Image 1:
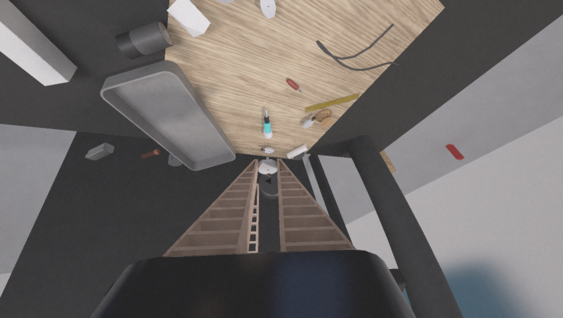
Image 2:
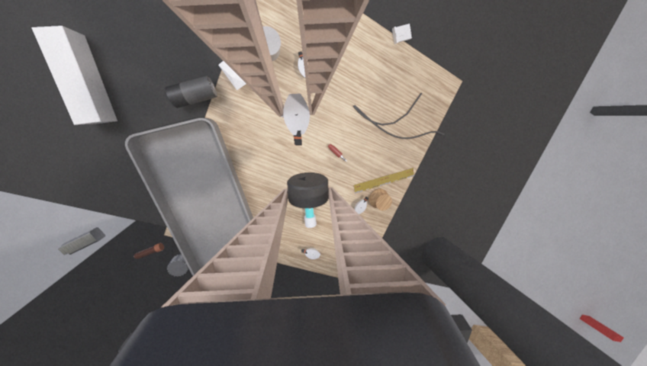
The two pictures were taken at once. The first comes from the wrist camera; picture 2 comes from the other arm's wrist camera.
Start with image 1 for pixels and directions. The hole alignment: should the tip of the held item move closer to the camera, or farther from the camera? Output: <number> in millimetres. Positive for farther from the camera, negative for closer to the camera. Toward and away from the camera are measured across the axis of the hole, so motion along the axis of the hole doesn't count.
4.0
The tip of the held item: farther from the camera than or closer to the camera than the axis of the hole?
closer
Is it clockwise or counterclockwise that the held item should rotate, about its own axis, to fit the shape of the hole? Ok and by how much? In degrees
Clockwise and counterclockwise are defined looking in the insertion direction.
Can't tell exactly from this view: probably between 12.0° clockwise and 31.0° counterclockwise. I'd look again from closer, or from another side.
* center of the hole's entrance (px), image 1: [269, 180]
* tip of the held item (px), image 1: [268, 175]
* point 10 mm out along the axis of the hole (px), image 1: [269, 177]
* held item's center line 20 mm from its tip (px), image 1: [267, 167]
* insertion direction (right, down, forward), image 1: [-0.06, 0.45, 0.89]
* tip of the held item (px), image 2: [299, 145]
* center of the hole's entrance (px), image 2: [302, 178]
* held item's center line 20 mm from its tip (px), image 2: [296, 115]
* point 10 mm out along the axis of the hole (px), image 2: [301, 166]
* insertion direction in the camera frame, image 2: [0.02, 0.92, 0.39]
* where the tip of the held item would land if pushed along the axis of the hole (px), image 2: [301, 180]
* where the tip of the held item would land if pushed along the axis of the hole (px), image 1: [268, 184]
